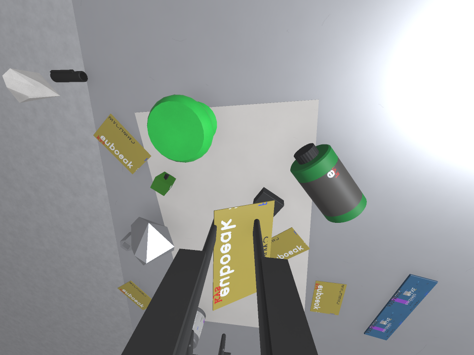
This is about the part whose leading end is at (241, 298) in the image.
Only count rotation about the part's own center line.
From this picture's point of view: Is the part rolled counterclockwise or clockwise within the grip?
counterclockwise
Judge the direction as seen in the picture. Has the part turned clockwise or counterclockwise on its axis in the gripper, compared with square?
counterclockwise
